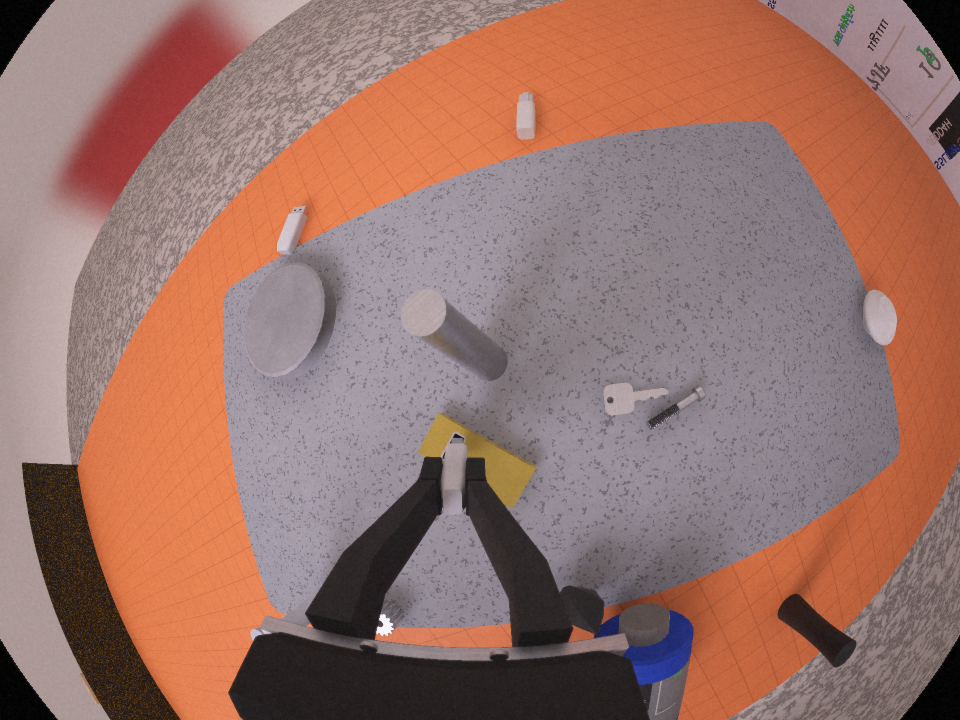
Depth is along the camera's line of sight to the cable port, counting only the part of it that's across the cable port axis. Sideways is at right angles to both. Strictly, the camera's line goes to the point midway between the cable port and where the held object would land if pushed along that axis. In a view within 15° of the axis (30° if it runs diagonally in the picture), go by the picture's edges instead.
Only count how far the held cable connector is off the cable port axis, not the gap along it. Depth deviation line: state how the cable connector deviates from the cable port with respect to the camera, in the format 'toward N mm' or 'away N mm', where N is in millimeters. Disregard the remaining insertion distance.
toward 5.4 mm

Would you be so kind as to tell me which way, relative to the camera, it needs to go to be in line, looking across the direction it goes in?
Away from the camera

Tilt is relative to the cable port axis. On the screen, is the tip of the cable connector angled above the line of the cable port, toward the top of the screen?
Yes

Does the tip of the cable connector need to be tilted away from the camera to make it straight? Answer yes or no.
no

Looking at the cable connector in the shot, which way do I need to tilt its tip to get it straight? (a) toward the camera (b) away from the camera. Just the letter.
a

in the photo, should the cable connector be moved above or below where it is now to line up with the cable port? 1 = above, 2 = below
1

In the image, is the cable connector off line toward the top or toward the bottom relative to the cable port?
Toward the bottom

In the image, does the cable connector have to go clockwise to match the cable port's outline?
Yes.

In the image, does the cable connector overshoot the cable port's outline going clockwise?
No.

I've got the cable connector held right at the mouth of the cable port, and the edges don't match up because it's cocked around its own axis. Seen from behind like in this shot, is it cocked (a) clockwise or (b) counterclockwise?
b
